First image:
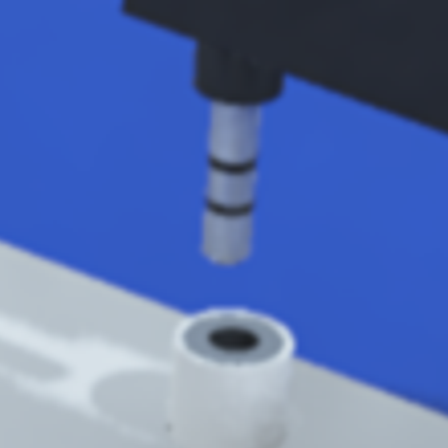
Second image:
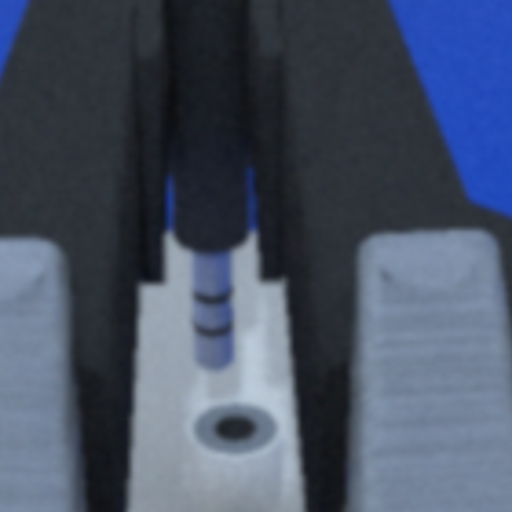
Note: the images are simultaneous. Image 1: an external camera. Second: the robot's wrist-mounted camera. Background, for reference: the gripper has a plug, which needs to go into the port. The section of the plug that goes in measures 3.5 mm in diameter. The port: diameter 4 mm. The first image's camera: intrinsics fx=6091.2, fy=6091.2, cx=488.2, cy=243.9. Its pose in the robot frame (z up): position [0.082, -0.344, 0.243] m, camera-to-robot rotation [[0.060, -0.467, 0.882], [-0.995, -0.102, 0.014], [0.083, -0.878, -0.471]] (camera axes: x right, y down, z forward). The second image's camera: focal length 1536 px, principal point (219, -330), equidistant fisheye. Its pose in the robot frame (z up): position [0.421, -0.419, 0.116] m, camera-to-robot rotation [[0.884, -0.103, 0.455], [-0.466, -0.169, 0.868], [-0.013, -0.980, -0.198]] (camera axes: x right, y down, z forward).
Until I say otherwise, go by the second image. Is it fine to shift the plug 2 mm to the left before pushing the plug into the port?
Not yet. That move goes the wrong way. Move the plug 2 mm to the right. Then push it straight in.
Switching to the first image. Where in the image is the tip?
(225, 256)
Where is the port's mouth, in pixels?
(233, 340)
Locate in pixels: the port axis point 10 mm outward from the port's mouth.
(242, 220)
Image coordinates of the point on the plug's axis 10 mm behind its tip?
(234, 135)
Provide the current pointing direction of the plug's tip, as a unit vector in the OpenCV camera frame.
[-0.08, 0.88, 0.47]
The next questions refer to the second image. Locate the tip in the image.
(213, 363)
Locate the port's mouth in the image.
(235, 428)
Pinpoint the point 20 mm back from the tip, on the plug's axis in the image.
(210, 173)
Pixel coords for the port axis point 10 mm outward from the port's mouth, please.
(234, 343)
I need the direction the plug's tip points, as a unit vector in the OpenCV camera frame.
[0.01, 0.98, 0.20]
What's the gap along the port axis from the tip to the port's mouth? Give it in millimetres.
8 mm
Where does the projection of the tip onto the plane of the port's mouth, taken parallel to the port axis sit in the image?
(215, 428)
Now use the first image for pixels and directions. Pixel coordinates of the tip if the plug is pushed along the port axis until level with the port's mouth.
(219, 349)
